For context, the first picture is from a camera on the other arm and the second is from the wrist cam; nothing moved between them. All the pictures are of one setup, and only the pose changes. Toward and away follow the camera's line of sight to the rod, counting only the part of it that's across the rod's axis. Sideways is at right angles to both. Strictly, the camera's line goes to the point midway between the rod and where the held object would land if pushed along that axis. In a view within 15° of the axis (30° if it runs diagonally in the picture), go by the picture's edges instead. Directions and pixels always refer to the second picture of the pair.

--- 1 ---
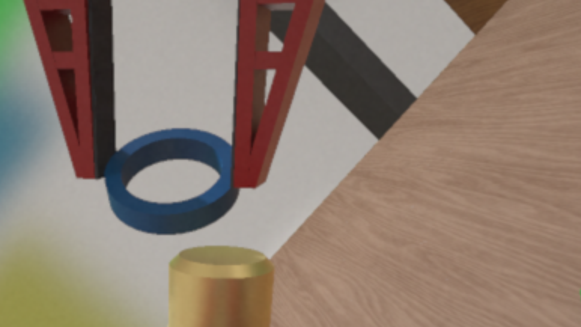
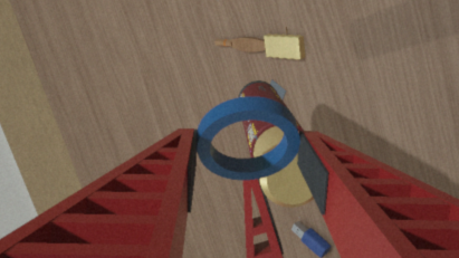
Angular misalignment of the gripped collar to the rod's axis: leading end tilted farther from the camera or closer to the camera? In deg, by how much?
30° closer
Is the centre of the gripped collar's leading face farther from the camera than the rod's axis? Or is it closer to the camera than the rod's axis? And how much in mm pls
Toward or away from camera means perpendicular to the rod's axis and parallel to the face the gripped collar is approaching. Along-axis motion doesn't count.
22.7 mm closer
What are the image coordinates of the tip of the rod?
(293, 179)
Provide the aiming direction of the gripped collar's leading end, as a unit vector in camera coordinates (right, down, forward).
[-0.05, -0.73, 0.68]
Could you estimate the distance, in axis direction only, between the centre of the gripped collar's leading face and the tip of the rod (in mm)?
9.6

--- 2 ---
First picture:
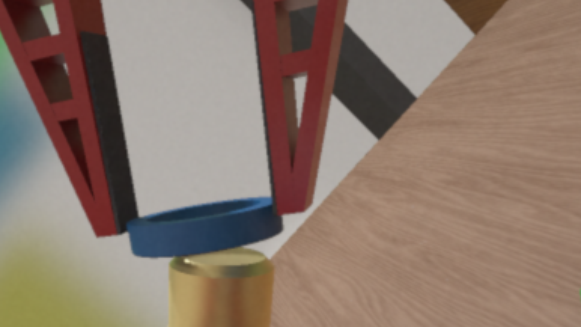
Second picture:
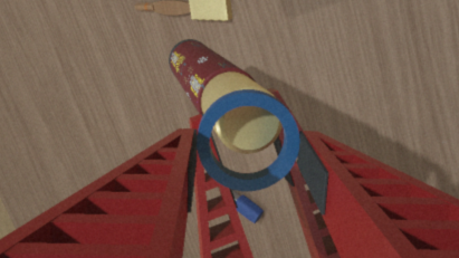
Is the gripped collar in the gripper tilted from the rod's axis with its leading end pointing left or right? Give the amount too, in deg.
11° right
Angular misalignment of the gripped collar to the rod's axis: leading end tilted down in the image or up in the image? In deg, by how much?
1° down
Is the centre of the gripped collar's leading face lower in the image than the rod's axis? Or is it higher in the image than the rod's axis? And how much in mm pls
3.8 mm lower
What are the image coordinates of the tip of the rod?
(251, 122)
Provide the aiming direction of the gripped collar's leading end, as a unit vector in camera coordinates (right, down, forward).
[0.00, -0.29, 0.96]
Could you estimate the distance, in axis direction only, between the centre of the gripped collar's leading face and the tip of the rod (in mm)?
3.4

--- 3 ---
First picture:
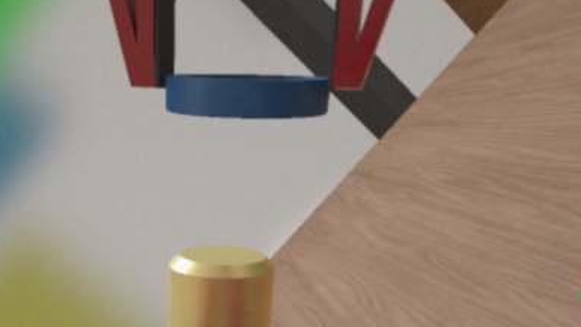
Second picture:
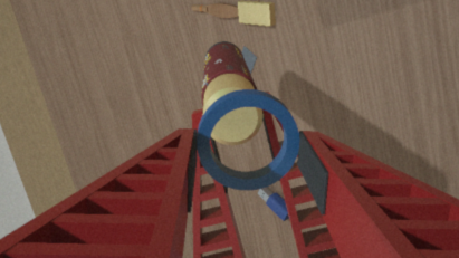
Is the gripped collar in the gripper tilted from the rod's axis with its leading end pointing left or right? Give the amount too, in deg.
1° left
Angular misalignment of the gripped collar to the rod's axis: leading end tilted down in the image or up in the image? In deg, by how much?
3° up
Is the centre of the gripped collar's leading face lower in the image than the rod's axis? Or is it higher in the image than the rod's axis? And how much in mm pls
1.2 mm higher
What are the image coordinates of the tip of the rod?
(233, 118)
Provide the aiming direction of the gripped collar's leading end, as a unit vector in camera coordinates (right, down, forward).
[-0.02, -0.35, 0.94]
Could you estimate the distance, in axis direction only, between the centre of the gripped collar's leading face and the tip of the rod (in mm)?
27.1

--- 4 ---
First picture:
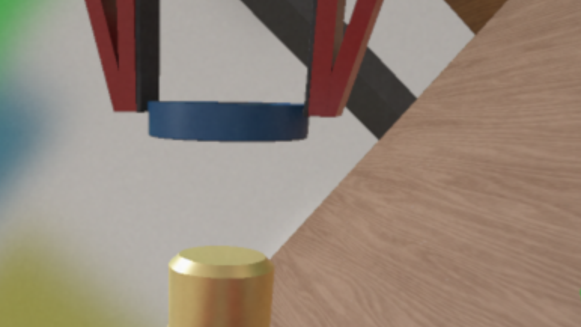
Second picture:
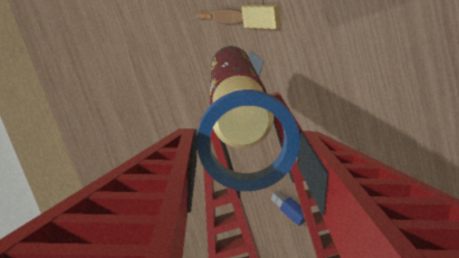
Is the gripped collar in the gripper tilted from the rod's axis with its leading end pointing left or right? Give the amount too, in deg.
0°
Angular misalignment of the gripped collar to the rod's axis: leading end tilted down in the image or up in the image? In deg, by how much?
0°
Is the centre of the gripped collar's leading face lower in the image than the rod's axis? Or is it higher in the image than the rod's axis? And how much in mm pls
0.0 mm
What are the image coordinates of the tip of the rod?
(243, 120)
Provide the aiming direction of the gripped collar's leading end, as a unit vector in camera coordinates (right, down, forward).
[0.00, -0.29, 0.96]
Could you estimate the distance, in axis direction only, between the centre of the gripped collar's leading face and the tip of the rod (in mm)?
22.6

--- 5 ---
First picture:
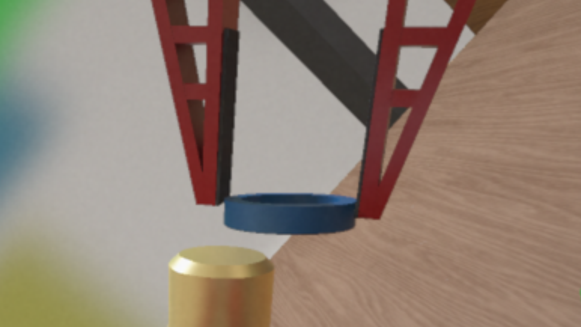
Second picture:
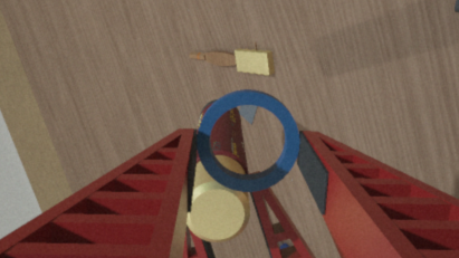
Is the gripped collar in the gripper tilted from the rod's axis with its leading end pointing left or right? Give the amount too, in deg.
2° right
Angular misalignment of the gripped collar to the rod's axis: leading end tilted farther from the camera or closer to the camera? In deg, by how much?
2° farther
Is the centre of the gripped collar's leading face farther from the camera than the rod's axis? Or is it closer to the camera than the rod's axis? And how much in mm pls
25.5 mm closer
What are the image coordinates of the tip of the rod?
(217, 214)
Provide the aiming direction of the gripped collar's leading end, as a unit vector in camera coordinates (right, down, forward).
[0.05, -0.23, 0.97]
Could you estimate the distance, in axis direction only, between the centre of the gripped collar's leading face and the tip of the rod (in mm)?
2.1
